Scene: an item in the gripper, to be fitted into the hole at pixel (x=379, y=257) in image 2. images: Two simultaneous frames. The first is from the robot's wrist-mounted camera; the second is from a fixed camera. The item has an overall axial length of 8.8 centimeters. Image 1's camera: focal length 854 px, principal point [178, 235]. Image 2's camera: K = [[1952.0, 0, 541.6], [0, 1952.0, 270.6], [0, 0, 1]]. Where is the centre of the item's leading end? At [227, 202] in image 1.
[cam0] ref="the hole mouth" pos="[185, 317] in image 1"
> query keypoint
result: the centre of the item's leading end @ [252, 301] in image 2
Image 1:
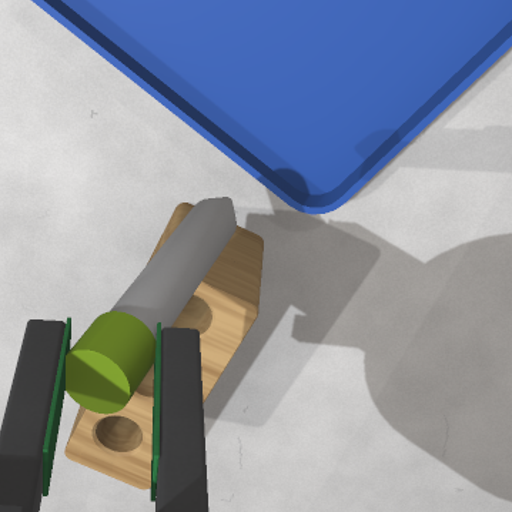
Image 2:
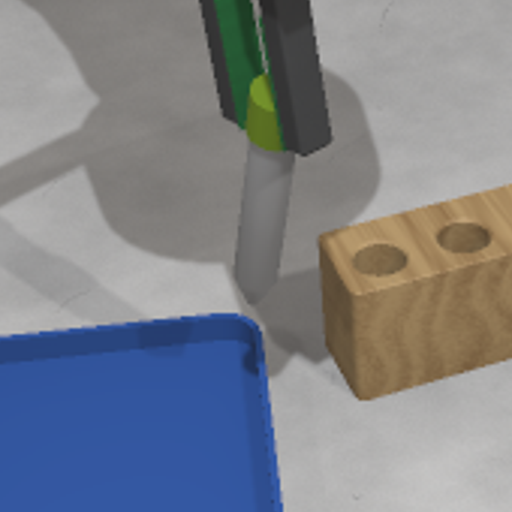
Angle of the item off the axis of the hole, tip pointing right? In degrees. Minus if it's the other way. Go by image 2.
-9
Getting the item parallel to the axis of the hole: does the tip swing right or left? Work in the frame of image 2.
right
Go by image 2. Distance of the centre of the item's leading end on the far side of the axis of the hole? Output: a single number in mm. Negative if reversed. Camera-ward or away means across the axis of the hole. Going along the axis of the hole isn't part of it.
-19.2
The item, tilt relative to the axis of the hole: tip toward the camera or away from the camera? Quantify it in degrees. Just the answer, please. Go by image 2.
away, 11°
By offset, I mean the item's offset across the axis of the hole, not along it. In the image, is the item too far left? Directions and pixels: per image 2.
Yes
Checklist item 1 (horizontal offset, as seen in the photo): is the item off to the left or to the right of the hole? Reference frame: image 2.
Left
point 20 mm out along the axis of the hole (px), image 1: [177, 356]
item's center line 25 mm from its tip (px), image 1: [197, 241]
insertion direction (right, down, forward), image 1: [0.13, -0.49, 0.86]
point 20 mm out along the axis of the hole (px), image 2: [377, 206]
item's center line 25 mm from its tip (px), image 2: [259, 246]
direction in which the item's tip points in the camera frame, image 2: [-0.19, 0.66, 0.72]
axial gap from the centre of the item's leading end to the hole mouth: 1.5 mm
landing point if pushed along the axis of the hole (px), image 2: [252, 305]
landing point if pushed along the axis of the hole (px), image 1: [227, 199]
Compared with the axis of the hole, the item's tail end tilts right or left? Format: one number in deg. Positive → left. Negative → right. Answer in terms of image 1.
14
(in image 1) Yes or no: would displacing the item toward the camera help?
No
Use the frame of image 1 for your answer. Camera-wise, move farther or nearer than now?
Farther
